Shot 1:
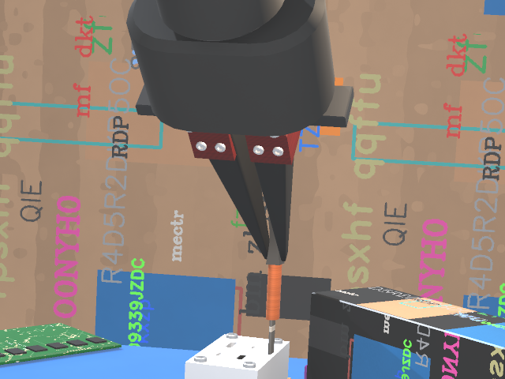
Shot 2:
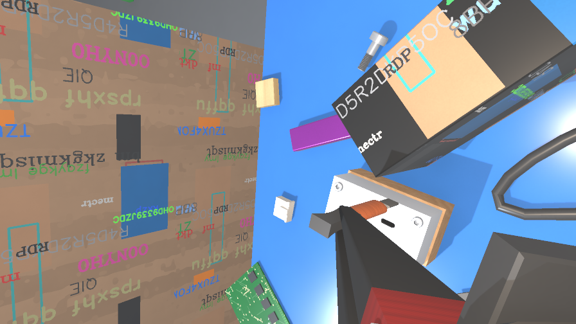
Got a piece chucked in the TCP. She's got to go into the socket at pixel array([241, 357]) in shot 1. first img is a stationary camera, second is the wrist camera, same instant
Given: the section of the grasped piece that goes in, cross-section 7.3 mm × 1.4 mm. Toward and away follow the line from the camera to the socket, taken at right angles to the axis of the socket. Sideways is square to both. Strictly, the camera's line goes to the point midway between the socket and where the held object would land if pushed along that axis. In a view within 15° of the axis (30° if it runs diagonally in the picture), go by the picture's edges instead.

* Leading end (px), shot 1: [270, 353]
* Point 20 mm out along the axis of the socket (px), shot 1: [243, 315]
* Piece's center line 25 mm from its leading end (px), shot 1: [273, 300]
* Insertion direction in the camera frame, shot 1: [-0.05, 0.99, 0.09]
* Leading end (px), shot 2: [393, 201]
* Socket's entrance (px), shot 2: [387, 223]
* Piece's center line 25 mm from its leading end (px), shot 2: [369, 209]
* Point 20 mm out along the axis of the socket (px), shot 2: [371, 230]
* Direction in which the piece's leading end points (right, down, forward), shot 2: [0.70, -0.07, 0.71]
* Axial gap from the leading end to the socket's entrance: 0.36 cm
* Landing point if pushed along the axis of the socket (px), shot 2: [395, 200]
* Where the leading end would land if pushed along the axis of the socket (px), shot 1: [270, 360]
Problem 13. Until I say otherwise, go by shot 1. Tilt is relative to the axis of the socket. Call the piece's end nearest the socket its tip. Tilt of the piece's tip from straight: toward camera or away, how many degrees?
Toward, 2°
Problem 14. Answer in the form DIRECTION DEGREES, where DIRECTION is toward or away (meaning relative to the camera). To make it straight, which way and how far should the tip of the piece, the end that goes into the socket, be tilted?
away 2
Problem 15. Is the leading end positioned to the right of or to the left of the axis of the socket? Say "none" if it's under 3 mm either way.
Right
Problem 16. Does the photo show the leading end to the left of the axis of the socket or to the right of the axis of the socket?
Right
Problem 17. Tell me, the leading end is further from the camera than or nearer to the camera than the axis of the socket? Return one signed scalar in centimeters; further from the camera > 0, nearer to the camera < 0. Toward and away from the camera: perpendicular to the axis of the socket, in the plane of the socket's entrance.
-0.42
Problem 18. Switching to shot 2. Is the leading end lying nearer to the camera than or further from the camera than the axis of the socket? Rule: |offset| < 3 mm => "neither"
Nearer
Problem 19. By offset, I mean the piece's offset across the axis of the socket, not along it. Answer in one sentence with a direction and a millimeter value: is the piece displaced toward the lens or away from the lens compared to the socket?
It is displaced 10.7 mm toward the lens.
